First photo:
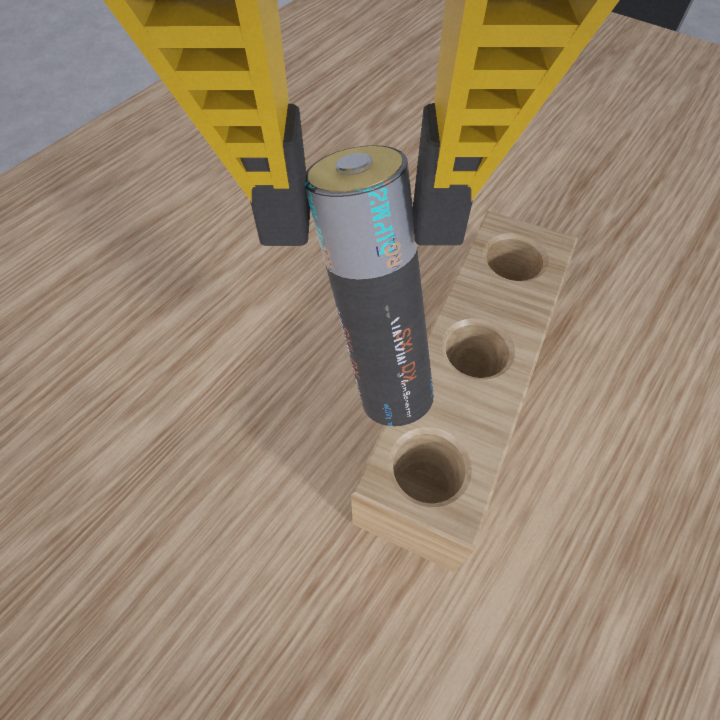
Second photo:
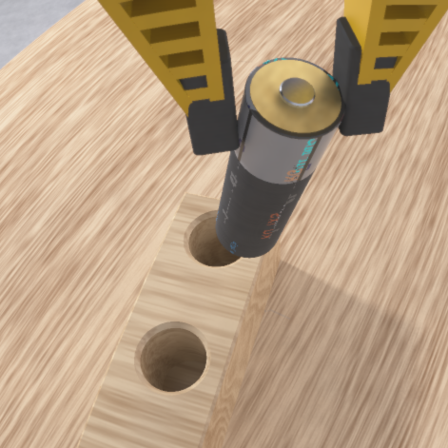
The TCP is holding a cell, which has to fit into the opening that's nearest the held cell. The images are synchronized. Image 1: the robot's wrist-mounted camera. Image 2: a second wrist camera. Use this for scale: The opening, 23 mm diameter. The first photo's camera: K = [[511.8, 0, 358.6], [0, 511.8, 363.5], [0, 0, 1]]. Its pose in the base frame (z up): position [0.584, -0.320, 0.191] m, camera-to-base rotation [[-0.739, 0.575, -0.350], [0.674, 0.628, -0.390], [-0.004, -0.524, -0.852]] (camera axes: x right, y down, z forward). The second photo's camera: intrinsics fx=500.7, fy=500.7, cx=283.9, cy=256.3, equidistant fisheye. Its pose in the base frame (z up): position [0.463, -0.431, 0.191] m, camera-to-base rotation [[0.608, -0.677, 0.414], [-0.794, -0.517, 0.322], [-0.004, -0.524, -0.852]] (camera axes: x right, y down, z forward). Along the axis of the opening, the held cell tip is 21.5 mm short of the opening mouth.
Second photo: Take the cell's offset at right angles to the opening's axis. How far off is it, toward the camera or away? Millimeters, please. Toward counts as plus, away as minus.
+13 mm
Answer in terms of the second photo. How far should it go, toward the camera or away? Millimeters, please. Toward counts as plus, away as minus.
-13 mm
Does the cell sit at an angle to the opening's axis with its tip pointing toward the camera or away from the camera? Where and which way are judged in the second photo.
Away
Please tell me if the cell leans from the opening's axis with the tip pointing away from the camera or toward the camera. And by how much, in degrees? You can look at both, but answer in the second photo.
Away, 14°
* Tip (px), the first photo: (397, 398)
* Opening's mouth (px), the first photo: (429, 465)
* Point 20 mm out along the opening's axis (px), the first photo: (437, 440)
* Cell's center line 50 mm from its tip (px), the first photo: (370, 253)
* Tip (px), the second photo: (247, 227)
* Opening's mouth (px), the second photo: (218, 238)
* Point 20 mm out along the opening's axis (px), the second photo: (211, 205)
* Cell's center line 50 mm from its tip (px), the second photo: (277, 145)
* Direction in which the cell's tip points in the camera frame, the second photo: [-0.20, 0.33, 0.92]
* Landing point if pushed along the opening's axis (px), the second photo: (251, 262)
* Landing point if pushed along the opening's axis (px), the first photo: (393, 429)
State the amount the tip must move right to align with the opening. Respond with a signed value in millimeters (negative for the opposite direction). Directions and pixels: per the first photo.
14
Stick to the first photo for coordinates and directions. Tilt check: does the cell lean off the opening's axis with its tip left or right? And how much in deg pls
Right, 13°
